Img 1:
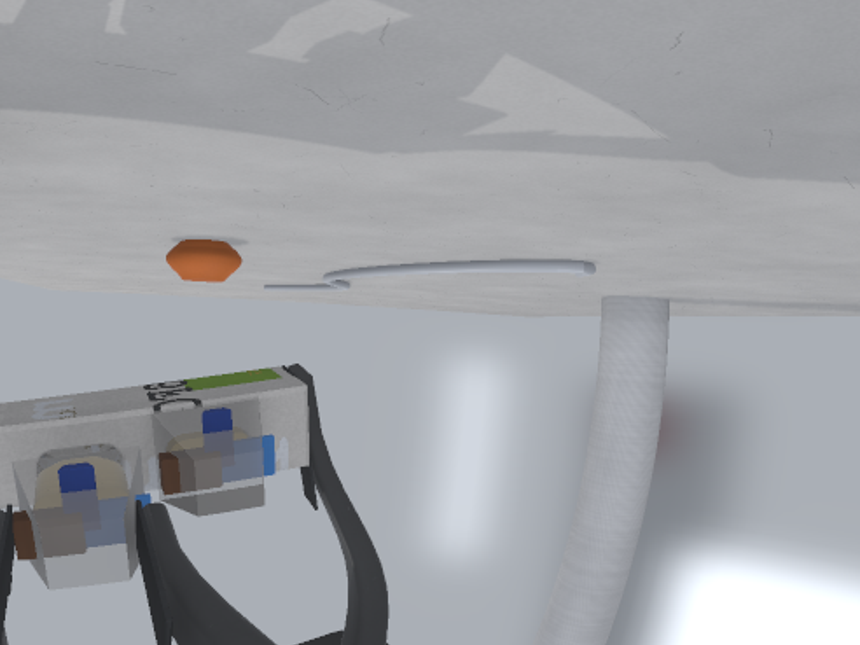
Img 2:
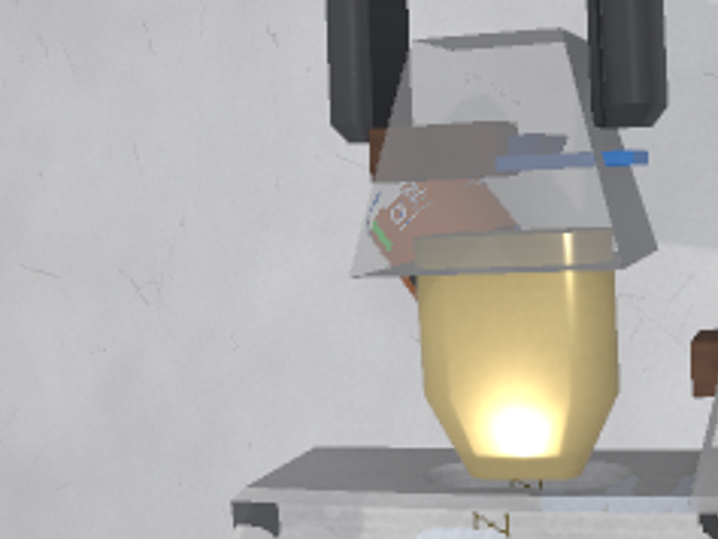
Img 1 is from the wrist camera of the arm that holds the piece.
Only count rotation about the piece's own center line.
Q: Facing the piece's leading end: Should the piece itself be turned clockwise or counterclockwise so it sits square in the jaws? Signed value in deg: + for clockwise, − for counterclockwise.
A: -5
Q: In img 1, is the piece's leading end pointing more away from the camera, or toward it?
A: Away
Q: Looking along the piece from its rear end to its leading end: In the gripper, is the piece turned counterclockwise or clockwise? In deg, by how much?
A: 5° counterclockwise
